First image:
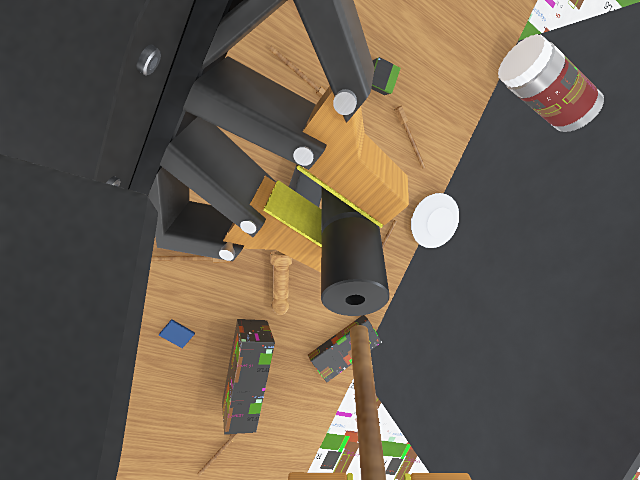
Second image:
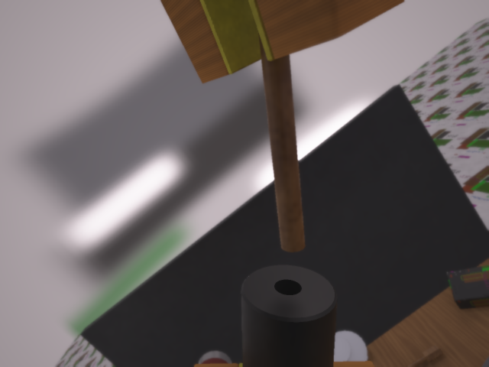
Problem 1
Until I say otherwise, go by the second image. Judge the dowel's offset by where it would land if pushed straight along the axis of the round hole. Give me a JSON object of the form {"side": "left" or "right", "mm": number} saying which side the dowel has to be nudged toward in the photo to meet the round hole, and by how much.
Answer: {"side": "left", "mm": 0.8}

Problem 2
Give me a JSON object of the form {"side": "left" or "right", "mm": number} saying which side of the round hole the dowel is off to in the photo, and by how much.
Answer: {"side": "right", "mm": 0.8}

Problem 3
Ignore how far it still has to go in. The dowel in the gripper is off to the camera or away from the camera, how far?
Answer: Away from the camera, 1.5 mm.

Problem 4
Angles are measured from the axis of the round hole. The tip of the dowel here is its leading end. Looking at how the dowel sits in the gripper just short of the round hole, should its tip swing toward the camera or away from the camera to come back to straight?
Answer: Its tip should swing 5.3° toward the camera.

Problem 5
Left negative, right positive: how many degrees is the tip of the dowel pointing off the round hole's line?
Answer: 5.8°

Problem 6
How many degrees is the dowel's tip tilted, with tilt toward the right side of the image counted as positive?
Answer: 5.8°
